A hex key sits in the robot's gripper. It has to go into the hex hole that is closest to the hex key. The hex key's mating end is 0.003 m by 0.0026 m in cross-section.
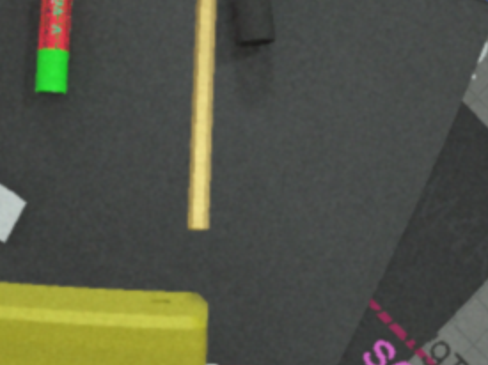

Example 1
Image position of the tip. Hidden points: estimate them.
(198,229)
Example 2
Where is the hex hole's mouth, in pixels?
(160,301)
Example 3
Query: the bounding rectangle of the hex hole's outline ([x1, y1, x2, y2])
[150, 299, 171, 303]
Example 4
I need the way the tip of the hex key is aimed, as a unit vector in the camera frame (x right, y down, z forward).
[-0.03, 0.98, -0.18]
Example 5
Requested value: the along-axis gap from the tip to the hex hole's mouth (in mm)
12 mm
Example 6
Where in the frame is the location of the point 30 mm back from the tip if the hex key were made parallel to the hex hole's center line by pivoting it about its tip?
(203,29)
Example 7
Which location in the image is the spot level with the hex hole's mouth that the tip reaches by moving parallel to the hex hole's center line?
(196,307)
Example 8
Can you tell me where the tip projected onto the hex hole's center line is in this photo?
(162,226)
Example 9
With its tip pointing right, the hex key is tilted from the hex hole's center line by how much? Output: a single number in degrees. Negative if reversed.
-1
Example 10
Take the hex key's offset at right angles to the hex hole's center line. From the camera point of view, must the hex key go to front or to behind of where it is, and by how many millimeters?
To behind, 4 mm
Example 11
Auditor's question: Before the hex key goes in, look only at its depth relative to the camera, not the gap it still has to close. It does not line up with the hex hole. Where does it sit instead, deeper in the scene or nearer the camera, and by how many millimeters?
Nearer the camera, 4 mm
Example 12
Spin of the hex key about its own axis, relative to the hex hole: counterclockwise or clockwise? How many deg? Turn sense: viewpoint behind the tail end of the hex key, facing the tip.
Hard to tell from this view: probably between 26 degrees clockwise and 15 degrees counterclockwise. I'd look again from closer, or from another side.
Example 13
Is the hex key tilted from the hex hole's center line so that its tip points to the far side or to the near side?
near side
